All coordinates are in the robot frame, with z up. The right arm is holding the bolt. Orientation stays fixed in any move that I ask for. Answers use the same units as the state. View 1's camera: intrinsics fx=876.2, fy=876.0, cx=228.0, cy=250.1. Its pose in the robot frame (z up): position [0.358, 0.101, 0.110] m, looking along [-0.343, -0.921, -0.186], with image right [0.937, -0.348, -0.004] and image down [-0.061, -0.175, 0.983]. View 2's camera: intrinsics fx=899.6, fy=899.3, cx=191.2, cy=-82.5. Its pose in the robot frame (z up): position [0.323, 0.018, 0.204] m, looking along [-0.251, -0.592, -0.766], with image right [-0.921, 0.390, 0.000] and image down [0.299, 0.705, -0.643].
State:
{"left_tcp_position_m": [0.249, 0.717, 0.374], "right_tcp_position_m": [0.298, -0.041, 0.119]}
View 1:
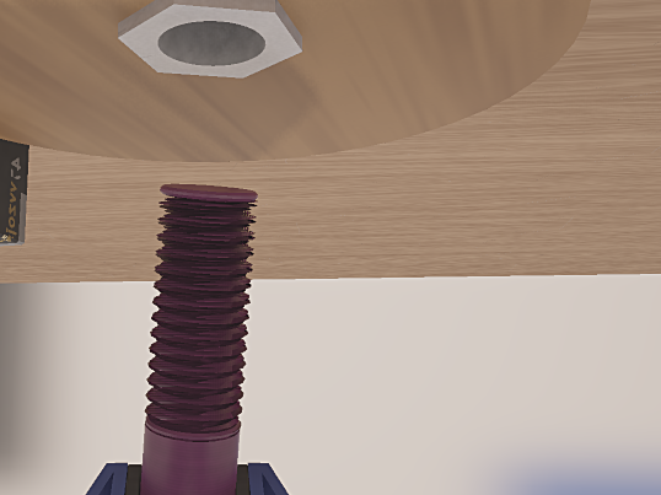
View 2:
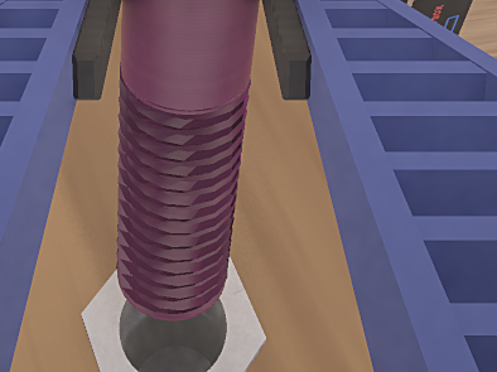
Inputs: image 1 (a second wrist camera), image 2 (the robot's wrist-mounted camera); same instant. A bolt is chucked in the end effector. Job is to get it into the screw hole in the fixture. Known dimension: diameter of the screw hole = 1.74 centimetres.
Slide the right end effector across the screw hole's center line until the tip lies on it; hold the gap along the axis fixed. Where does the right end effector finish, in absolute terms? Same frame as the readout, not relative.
[0.298, -0.041, 0.119]

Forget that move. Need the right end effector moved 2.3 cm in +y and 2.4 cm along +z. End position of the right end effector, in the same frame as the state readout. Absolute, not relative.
[0.298, -0.018, 0.143]
